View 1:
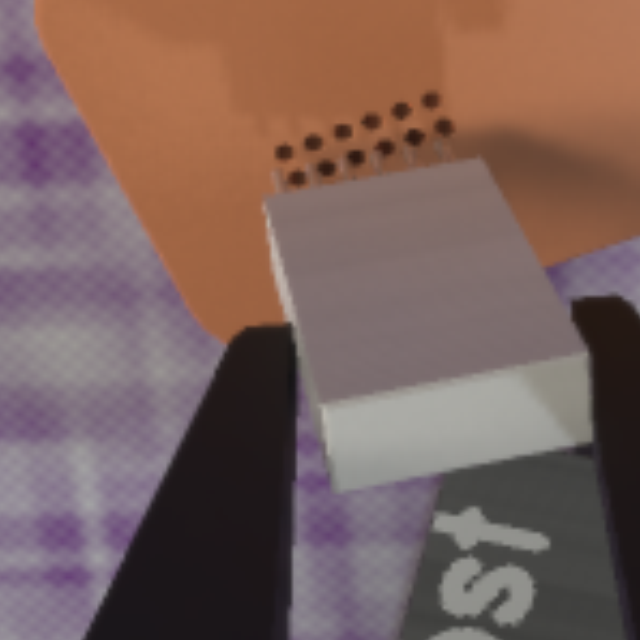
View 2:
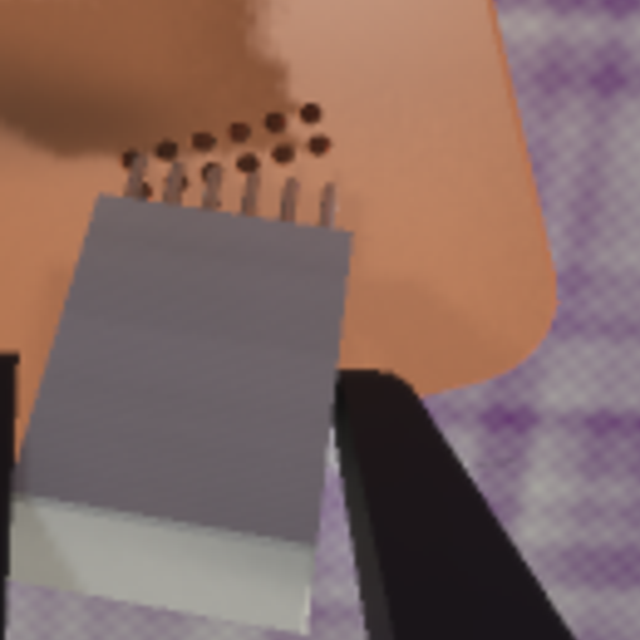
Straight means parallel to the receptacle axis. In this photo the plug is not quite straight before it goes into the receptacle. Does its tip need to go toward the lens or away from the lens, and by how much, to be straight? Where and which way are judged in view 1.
Toward the lens, 8°
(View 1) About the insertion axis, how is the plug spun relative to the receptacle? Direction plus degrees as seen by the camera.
CW 18°
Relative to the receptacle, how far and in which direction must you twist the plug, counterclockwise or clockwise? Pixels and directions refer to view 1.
Twist it 18° counterclockwise.
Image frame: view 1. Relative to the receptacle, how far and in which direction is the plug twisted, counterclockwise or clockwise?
It's twisted 18° clockwise.
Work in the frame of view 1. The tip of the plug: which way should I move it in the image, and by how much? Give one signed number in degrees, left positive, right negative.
-12°
